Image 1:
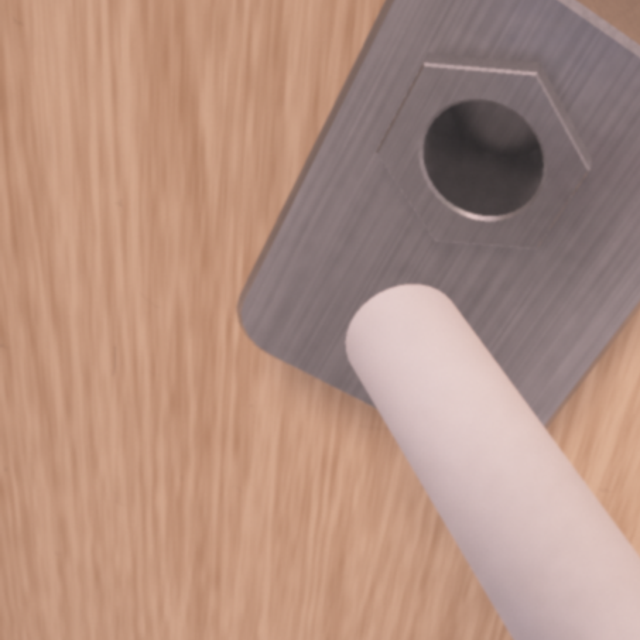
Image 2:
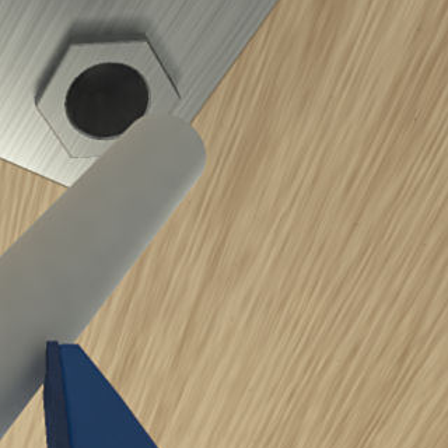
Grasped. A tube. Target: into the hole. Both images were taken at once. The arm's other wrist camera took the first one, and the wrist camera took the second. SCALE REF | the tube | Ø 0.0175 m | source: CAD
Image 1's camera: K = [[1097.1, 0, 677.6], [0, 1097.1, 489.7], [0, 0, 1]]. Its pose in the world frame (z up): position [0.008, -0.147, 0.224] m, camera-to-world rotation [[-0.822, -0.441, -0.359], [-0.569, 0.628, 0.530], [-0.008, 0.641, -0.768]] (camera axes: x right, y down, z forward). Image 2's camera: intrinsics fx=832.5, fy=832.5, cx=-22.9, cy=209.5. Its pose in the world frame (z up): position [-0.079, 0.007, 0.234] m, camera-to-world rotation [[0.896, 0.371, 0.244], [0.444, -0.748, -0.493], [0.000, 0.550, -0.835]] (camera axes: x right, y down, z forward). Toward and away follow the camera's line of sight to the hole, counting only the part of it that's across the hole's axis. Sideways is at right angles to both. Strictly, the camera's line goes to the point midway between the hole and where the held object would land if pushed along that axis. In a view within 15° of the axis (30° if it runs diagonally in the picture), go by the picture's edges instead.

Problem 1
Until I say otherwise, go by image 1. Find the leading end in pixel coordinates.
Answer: [404, 336]

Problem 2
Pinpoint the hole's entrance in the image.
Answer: [483, 162]

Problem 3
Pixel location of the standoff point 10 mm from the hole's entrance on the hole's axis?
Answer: [474, 186]

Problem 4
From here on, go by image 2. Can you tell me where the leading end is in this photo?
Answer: [164, 152]

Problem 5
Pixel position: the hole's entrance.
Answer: [107, 102]

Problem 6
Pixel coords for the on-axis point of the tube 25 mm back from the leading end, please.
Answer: [116, 207]

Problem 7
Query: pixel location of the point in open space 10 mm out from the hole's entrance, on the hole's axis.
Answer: [113, 120]

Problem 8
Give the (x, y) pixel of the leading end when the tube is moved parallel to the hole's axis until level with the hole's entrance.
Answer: [132, 67]

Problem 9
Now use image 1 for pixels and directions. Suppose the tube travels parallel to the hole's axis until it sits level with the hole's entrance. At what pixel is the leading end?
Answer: [451, 208]

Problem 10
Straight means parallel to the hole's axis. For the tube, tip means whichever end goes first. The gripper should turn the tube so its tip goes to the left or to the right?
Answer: So the tip goes to the right.

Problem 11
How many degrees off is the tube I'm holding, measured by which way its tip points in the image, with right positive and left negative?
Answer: -30°

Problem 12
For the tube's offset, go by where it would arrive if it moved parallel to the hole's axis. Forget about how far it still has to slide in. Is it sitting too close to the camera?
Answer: No

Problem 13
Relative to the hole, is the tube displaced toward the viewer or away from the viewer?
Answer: Away from the viewer
